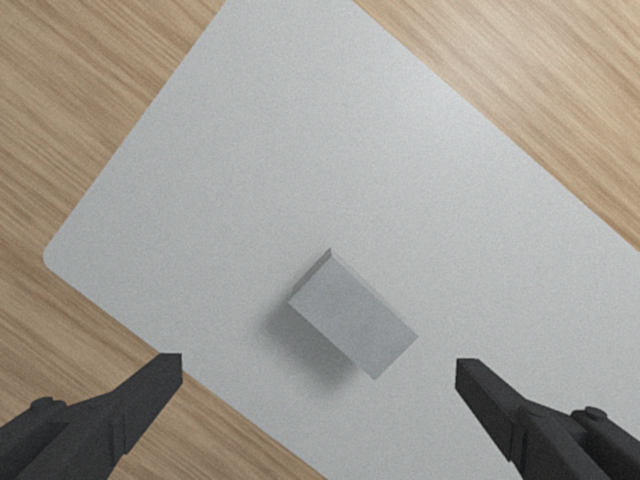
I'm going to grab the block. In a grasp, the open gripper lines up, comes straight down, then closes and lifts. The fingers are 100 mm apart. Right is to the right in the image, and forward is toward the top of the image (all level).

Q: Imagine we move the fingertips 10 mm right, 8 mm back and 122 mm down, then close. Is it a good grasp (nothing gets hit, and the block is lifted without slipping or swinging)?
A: Yes

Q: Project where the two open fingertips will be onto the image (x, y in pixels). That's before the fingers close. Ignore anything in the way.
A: (265, 297) and (400, 299)

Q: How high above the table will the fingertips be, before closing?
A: 31 mm

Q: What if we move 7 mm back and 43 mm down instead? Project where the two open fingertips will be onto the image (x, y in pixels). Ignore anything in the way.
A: (219, 340) and (419, 343)

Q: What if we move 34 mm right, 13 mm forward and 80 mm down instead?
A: (292, 282) and (458, 285)

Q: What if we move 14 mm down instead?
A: (196, 351) and (441, 356)

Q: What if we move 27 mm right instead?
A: (255, 368) and (528, 373)

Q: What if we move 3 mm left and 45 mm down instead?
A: (214, 324) and (413, 328)

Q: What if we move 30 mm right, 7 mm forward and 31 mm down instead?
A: (276, 321) and (495, 325)

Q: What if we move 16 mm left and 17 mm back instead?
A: (141, 412) and (409, 417)
